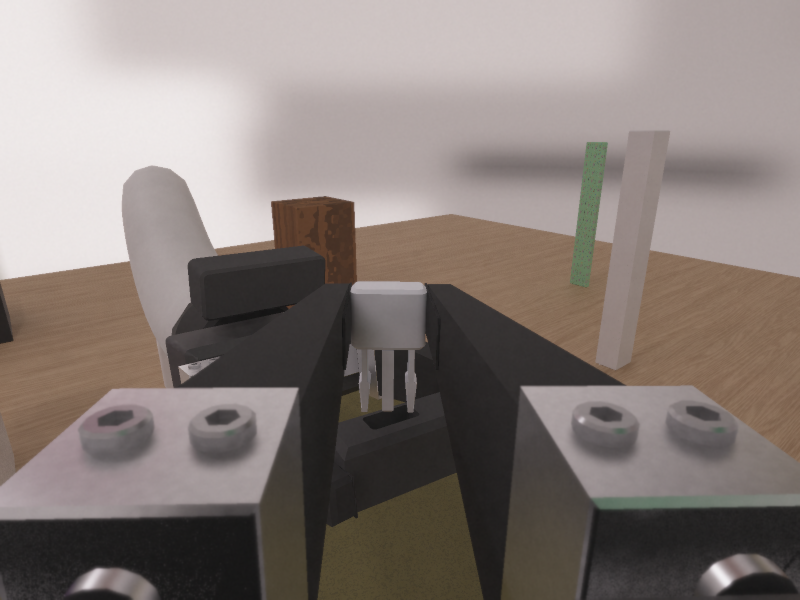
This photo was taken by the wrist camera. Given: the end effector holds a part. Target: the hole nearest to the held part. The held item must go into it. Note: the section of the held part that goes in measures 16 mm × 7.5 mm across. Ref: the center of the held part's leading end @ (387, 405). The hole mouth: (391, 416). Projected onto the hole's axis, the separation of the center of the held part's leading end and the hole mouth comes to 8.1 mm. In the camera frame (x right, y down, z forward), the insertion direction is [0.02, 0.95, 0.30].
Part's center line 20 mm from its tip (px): (388, 340)
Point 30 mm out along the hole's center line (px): (388, 324)
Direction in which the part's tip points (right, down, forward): [-0.02, 0.96, 0.28]
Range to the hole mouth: 15.4 cm
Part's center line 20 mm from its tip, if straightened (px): (385, 340)
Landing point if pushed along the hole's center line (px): (388, 430)
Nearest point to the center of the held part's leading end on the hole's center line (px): (390, 392)
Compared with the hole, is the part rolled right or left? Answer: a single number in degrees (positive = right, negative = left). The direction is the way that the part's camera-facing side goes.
-29
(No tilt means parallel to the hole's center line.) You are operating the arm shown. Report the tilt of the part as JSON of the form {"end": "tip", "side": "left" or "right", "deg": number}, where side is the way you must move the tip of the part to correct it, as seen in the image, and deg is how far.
{"end": "tip", "side": "right", "deg": 2}
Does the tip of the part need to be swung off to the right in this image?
Yes.
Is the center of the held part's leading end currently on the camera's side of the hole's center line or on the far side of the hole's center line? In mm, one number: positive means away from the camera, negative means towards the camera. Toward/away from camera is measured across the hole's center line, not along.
-7.7
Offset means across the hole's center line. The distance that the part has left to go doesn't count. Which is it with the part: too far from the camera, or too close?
Too close to the camera, 7.7 mm.
